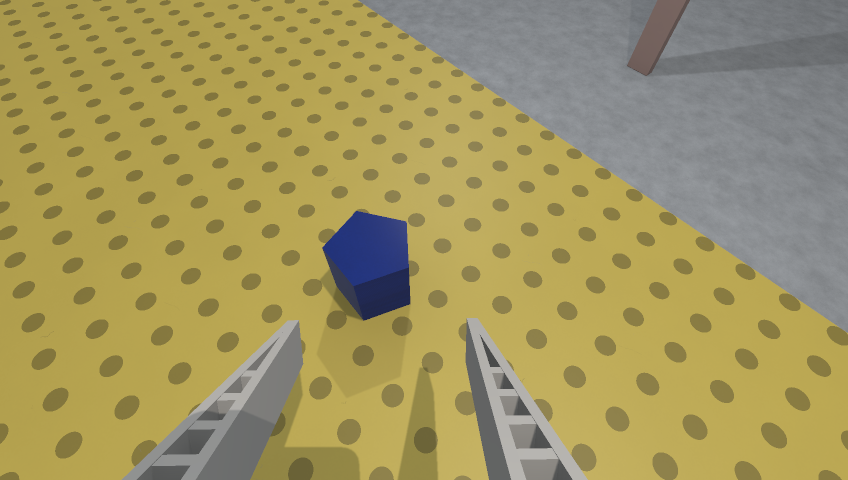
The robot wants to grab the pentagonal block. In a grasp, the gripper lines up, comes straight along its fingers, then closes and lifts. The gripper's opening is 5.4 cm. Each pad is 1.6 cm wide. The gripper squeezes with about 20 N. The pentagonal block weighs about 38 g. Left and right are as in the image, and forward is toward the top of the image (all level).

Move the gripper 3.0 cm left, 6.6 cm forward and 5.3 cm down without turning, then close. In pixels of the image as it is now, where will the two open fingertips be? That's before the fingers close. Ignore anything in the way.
(290, 255) and (392, 254)

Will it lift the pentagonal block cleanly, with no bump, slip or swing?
No
